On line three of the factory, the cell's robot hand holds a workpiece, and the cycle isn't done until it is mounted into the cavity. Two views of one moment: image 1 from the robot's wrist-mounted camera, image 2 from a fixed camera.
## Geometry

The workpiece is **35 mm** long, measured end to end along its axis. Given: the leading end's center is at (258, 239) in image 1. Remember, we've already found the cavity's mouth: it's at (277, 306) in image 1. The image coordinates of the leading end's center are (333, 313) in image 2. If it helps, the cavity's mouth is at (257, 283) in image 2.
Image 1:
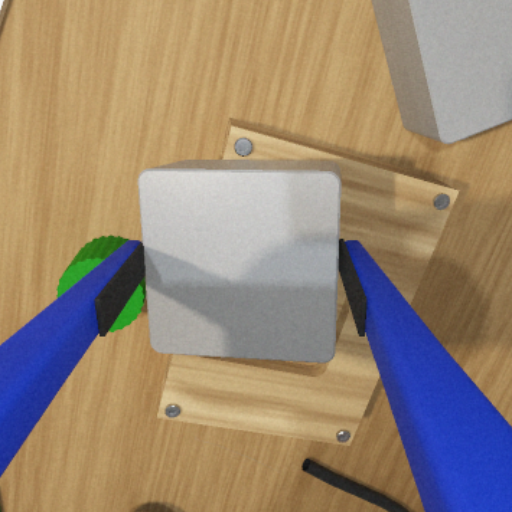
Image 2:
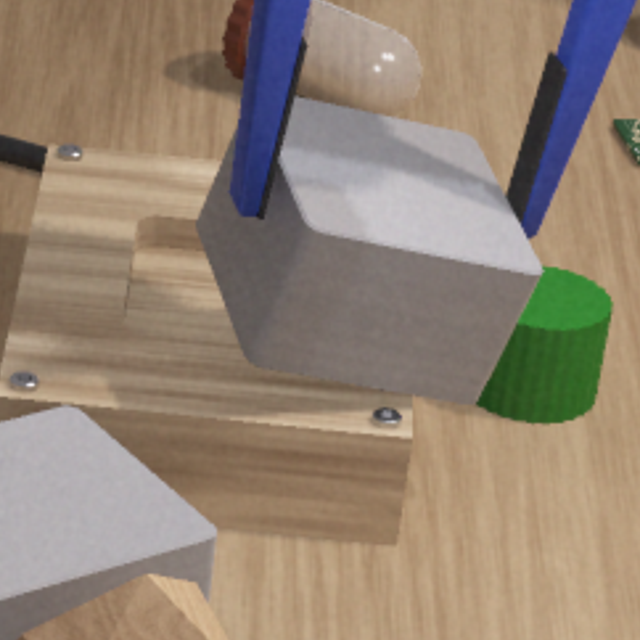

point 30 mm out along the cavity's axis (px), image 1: (288, 348)
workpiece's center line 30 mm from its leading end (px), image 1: (241, 264)
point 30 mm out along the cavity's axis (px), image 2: (271, 162)
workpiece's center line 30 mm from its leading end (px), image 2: (387, 197)
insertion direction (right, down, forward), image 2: [-0.07, 0.83, 0.55]
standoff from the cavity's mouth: 9.3 mm
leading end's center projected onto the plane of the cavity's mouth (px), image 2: (328, 351)
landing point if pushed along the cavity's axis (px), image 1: (256, 230)
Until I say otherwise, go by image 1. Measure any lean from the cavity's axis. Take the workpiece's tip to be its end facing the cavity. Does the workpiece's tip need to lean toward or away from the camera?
It needs to lean toward the camera.
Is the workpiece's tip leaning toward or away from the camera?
It's leaning away from the camera.
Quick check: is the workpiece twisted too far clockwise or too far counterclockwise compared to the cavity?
counterclockwise
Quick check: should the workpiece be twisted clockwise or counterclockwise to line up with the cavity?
clockwise
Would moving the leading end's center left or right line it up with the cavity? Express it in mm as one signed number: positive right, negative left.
0.6
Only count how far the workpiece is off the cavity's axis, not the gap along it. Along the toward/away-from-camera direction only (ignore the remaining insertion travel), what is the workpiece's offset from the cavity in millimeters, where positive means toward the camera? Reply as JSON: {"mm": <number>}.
{"mm": 32.1}
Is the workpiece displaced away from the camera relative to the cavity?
No
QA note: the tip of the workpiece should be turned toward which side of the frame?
Left
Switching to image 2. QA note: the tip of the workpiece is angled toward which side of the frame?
Left
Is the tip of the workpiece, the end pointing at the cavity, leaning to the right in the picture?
No
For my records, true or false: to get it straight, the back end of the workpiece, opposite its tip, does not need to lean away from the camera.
False
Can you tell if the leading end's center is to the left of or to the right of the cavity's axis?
right
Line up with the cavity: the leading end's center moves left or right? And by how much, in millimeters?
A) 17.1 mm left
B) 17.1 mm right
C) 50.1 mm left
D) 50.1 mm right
A
